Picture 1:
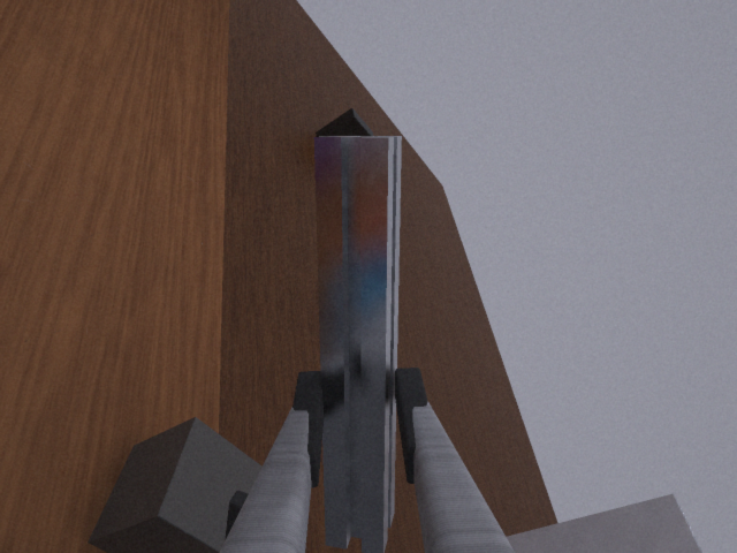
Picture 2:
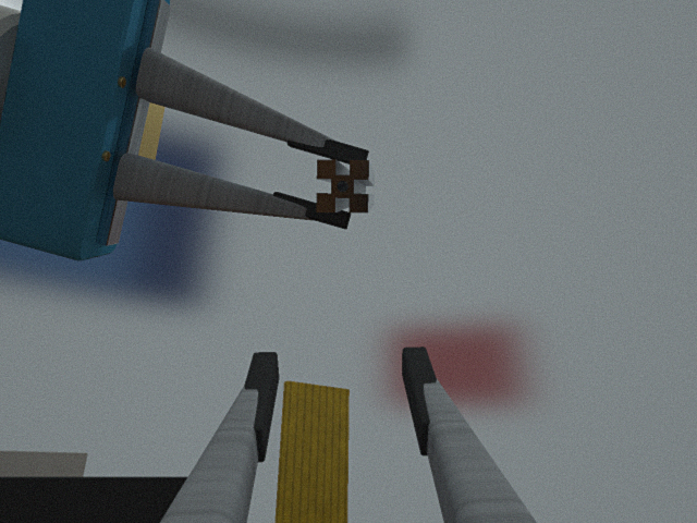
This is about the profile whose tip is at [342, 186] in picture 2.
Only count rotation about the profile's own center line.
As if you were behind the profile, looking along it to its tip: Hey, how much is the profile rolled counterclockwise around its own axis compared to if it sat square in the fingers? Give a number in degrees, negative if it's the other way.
-15
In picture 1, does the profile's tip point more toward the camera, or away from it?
Away
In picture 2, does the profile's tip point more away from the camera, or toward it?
Toward
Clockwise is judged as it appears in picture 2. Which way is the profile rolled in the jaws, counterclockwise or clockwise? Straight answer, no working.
Counterclockwise
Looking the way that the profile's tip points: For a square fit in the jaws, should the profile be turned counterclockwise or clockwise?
Counterclockwise
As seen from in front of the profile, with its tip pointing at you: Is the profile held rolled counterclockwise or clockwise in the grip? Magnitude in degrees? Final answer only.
Counterclockwise, 15°
